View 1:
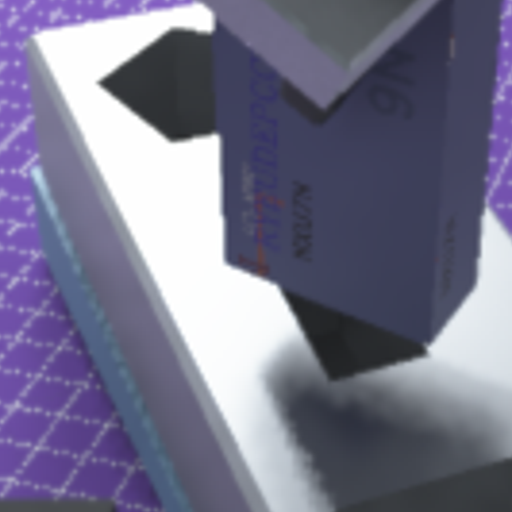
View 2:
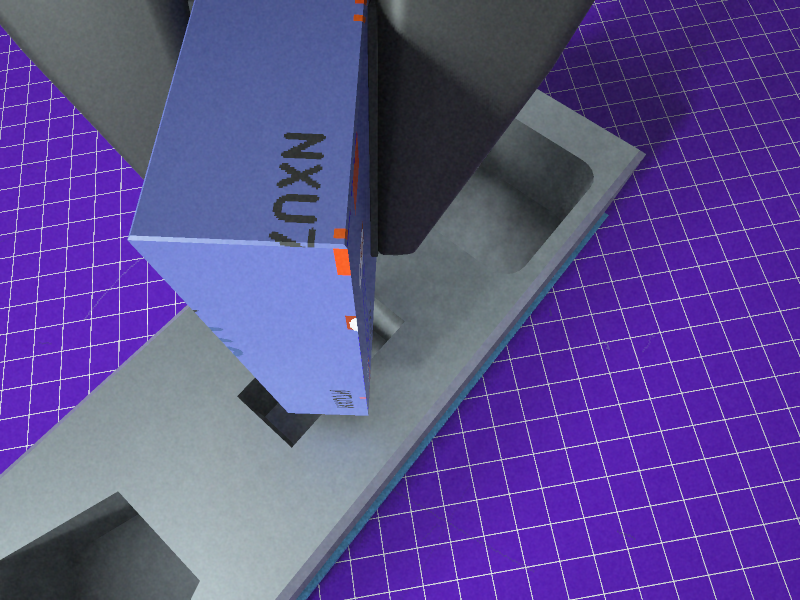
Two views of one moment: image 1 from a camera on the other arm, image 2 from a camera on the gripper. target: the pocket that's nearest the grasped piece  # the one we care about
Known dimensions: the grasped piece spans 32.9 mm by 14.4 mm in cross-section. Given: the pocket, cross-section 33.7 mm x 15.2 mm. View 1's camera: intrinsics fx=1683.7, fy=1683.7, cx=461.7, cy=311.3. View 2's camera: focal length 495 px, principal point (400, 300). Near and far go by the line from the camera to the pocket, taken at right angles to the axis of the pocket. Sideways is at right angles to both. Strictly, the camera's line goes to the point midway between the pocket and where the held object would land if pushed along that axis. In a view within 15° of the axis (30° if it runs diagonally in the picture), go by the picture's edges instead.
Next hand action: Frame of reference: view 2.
Roll the grasped piece 38.5° clockwise, as seen from its rear end. Move the grasped piece 4.1 mm to the left and 2.3 mm nearer to the camera. Then slide it straight in.
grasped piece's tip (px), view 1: (350, 276)
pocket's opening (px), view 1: (336, 294)
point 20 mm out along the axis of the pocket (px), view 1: (338, 184)
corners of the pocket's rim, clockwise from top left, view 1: (247, 237), (341, 215), (431, 355), (330, 382)
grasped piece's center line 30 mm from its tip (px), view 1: (353, 101)
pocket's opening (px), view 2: (323, 357)
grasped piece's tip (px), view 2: (335, 329)
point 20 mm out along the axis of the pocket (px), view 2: (308, 323)
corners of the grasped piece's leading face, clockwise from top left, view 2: (306, 253), (376, 255), (368, 415), (288, 413)
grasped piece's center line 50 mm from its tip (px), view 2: (294, 162)
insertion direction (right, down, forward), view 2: [-0.02, 0.39, 0.92]
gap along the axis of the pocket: 7.1 mm
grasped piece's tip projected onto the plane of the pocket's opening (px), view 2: (339, 340)
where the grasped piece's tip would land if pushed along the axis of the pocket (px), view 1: (349, 314)

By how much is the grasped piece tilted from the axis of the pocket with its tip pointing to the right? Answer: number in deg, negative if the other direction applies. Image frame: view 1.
0.3

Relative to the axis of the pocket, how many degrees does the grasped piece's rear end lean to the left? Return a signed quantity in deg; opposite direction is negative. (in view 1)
0.3

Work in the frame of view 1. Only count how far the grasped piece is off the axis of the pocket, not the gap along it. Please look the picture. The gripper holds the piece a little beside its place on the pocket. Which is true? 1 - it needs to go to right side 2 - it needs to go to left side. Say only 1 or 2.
2
